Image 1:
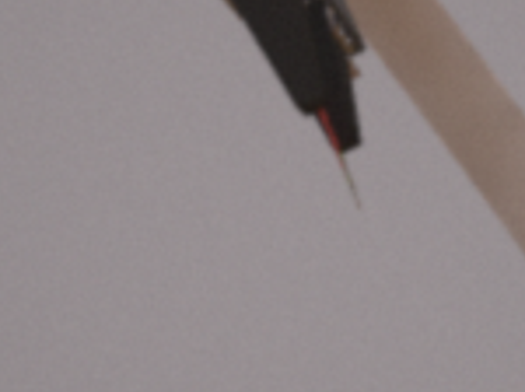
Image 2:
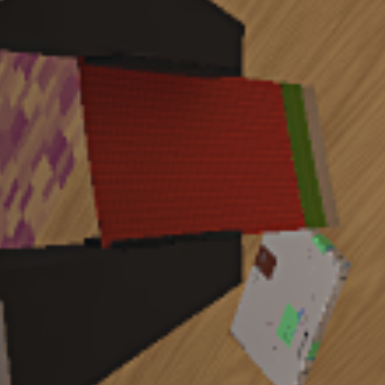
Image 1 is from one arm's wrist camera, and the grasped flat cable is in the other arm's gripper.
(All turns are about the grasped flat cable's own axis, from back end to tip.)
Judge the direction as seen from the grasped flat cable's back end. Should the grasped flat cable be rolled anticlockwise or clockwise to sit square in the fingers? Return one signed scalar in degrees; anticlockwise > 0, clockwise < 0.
-14
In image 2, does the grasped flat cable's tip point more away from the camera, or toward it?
Away
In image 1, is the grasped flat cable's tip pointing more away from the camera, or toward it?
Toward
